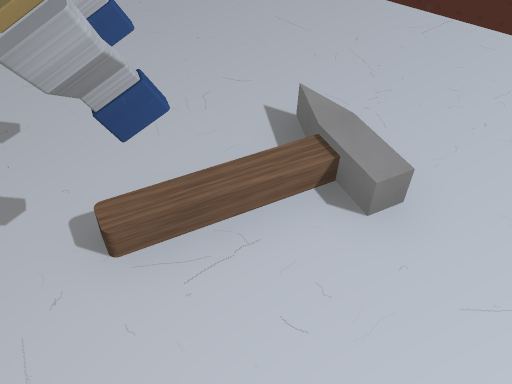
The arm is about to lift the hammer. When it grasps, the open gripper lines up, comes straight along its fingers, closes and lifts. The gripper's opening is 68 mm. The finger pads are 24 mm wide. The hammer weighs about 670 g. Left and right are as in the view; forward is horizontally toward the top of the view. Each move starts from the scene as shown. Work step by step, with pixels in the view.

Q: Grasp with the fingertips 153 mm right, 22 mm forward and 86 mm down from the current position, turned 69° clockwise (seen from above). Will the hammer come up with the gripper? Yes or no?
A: Open fingertips: (354, 201) and (417, 156)
Their height above the table: 13 mm
Way in: clear.
The fingers overlap it by 26 mm from their tips.
Width at the pads: 33 mm
Once gripped, the pads press on it head-on.
Weight: about 670 g
Center of mass: (339, 153)
The pads can hold that.
Answer: Yes

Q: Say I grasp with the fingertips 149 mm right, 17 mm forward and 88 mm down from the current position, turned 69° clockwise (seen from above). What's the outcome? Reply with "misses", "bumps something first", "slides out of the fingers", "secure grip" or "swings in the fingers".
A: Open fingertips: (348, 210) and (412, 163)
Their height above the table: 11 mm
Way in: clear.
The fingers overlap it by 29 mm from their tips.
Width at the pads: 36 mm
Once gripped, the pads press on it head-on.
Weight: about 670 g
Center of mass: (339, 153)
The pads can hold that.
Answer: secure grip
